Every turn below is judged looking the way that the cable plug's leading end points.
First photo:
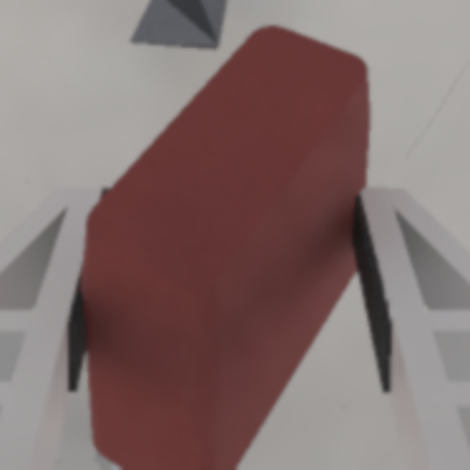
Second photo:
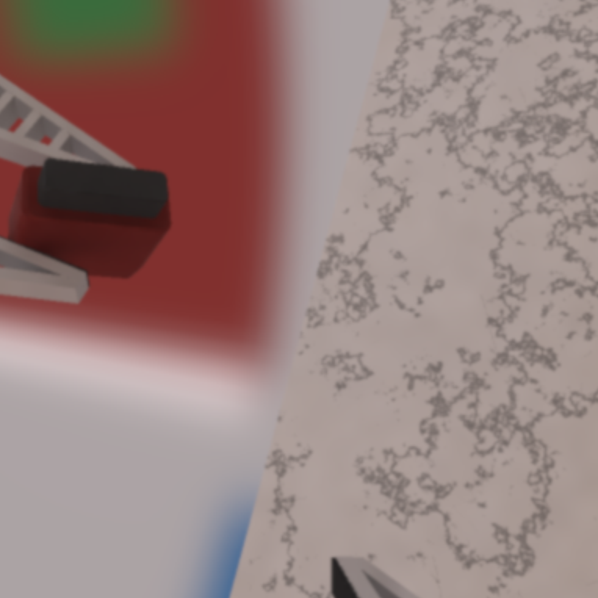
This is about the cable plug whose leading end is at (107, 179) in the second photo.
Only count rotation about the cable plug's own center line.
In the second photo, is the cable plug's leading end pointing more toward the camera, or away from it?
Toward
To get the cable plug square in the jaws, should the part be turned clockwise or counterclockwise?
Counterclockwise
